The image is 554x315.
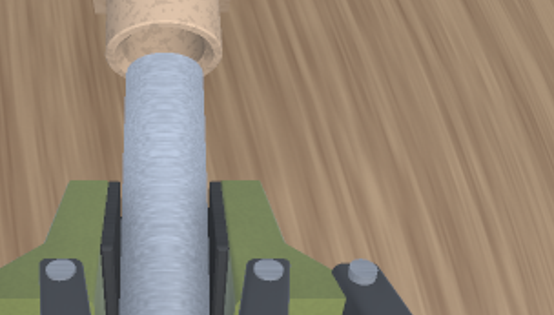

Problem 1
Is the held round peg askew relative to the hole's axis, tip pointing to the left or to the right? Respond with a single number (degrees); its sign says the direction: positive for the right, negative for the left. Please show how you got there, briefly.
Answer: Tip at (164,75)
50 mm back along its center line: (164,294)
If it were straight, that would be at (169,297)
The difference has a component of 4.8 px to the left
At about 5.21 px/mm, that's 4.8 / 5.21 = 0.9 mm
Its back end leans asin(0.9 / 50) = 1° that way, so its tip points to the right
Final answer: 1
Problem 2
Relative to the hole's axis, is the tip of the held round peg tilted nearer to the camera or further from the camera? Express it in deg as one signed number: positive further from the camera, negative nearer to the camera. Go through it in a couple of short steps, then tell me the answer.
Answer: If it were straight, the held round peg would be seen about 58° from end-on
It's seen about 55° from end-on
Its back end leans 58 - 55 = 3° nearer to the camera, so its tip points further from the camera
Final answer: 3
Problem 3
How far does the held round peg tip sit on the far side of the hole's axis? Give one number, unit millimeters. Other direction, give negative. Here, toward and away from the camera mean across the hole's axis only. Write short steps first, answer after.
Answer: Tip at (164,75), hole at (164,56)
Gap along the axis ≈ 5.2 mm
Pushed straight in, it lands at (164,56)
Its miss has a component of 0.2 px nearer to the camera
Scale that way ≈ 2.43 px/mm
Offset = 0.2 / 2.43 = 0.1 mm
Final answer: -0.1
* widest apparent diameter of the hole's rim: 83 px
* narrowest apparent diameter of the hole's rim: 45 px
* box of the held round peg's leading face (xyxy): [126, 52, 202, 96]
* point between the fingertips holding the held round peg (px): (164,225)
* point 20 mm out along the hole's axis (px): (165,134)
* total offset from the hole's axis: 0.1 mm
